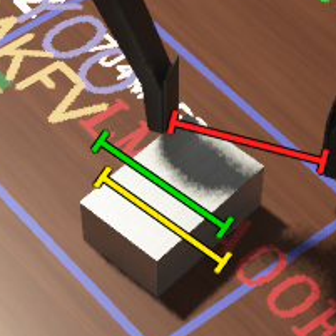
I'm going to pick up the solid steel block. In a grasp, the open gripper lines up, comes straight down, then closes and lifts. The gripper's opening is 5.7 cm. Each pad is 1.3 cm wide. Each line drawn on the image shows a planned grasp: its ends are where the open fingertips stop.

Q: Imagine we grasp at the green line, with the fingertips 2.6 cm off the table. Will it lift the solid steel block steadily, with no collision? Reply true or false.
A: false
